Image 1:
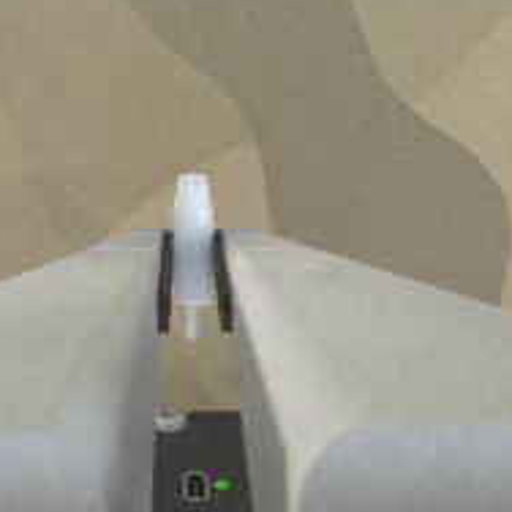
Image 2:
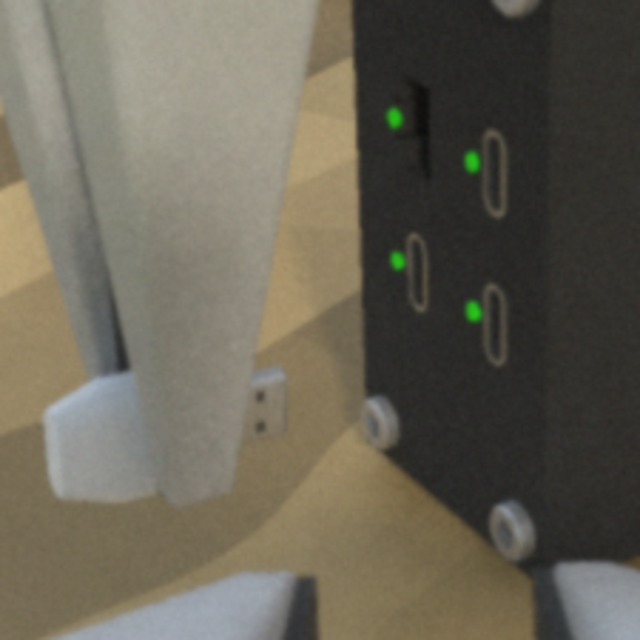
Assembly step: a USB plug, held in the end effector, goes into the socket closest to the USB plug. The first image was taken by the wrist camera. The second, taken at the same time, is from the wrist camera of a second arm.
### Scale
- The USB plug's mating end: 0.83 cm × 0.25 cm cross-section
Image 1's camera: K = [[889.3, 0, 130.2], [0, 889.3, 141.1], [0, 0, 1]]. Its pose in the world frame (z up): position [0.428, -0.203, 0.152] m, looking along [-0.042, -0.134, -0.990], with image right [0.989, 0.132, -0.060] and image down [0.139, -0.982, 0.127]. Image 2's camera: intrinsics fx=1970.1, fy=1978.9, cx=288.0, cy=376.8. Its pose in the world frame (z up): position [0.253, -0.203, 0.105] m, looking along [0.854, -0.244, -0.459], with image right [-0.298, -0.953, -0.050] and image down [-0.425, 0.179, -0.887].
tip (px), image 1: [192, 330]
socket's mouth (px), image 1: [196, 485]
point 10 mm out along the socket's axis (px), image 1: [194, 431]
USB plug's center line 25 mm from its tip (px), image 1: [192, 189]
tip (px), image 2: [283, 400]
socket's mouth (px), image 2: [495, 325]
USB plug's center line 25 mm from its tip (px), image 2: [68, 450]
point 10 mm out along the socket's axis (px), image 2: [420, 346]
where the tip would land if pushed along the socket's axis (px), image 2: [494, 339]
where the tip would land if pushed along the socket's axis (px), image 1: [197, 480]
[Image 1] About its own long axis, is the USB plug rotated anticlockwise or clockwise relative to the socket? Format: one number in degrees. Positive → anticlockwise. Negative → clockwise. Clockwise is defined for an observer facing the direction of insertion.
0
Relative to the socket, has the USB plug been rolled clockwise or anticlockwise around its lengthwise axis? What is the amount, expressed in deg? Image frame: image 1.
0°
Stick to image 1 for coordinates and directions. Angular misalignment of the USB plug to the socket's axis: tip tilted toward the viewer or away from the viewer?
away
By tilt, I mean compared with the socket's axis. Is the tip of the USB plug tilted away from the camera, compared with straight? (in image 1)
Yes
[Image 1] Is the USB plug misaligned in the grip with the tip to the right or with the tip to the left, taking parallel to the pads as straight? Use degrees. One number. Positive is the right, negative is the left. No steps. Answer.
-2
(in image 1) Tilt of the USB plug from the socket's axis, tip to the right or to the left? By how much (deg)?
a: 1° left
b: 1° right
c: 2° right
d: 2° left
d
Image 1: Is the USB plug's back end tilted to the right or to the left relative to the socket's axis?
right
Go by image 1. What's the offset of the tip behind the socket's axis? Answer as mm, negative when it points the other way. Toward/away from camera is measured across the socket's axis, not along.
1.9
